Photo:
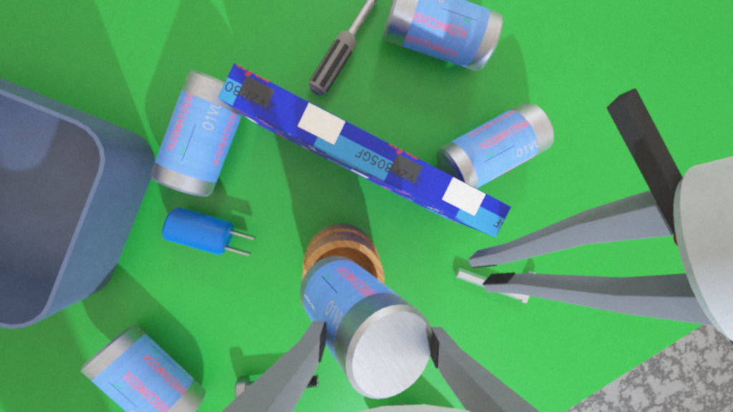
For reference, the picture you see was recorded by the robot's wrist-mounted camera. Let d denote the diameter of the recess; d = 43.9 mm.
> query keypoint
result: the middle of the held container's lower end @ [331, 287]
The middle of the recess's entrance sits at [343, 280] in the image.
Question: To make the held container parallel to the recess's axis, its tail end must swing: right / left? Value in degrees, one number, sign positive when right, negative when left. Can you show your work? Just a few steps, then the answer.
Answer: Leading end at [331, 287]
50 mm back along its center line: [365, 324]
If it were straight, that would be at [331, 322]
The difference has a component of 34.1 px right
At about 2.13 px/mm, that's 34.1 / 2.13 = 16.0 mm
Its tail end leans asin(16.0 / 50) = 19° that way, so its leading end points left
So: -19
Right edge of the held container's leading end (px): [359, 281]
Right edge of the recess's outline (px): [377, 278]
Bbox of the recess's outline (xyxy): [309, 247, 377, 313]
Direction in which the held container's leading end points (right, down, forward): [-0.41, -0.14, 0.90]
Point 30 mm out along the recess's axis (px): [345, 297]
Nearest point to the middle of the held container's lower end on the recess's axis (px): [344, 285]
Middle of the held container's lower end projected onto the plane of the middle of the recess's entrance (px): [331, 282]
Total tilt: 19°
